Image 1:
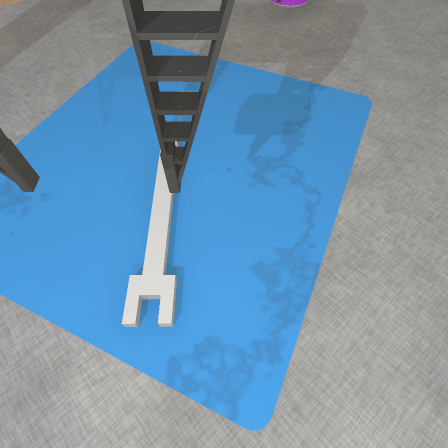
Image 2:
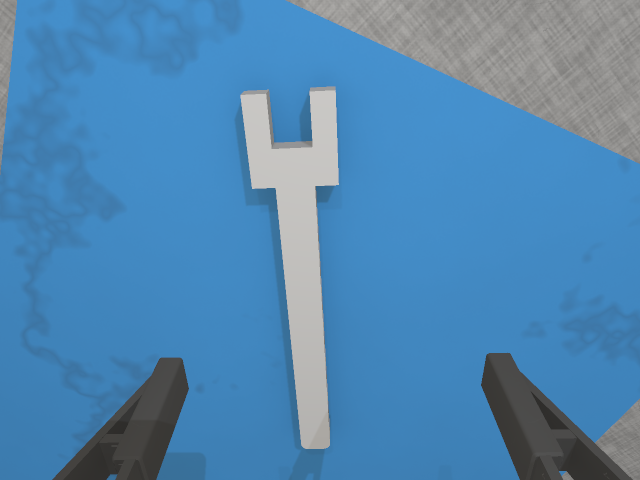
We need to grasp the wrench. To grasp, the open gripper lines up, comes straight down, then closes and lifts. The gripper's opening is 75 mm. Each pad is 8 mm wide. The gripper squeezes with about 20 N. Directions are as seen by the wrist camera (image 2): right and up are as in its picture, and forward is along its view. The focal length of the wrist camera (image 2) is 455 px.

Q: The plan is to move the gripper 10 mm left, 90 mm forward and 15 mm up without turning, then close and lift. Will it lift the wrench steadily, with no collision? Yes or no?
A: Yes
